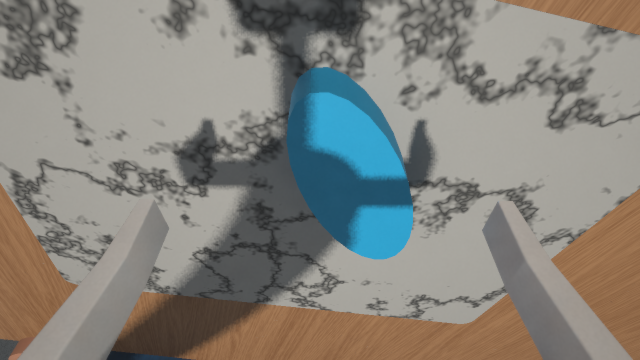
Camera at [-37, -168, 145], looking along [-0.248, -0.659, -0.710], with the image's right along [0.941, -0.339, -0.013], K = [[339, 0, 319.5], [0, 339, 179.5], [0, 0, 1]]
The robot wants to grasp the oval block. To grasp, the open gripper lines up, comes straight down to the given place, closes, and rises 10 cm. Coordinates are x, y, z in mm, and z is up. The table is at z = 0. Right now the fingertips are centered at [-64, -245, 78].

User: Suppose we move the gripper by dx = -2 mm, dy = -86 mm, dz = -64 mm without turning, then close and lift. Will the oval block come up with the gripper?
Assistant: Yes

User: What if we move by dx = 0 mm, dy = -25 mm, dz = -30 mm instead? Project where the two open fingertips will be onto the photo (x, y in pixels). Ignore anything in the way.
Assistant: [225, 194] and [465, 195]
